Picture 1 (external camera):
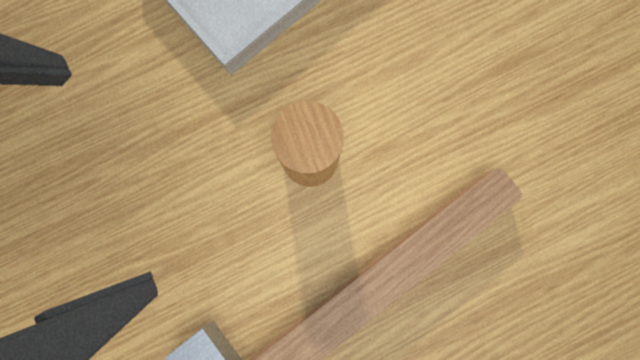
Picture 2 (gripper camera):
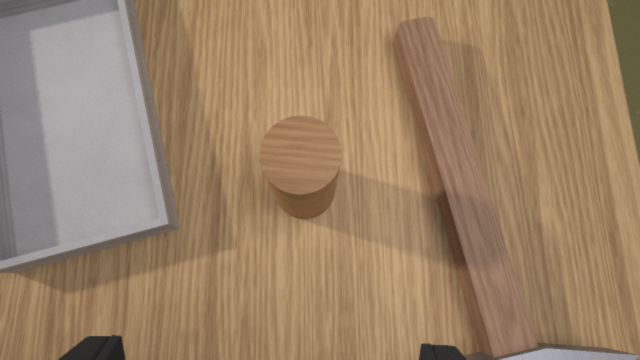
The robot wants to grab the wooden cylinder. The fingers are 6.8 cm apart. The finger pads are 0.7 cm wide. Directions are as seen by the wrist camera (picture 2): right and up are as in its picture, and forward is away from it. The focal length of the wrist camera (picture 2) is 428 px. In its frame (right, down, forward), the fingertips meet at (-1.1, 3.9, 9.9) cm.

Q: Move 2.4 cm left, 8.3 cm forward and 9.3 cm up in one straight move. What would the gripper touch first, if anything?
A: Nothing

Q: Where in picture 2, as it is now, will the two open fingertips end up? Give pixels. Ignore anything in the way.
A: (157, 52) and (317, 57)
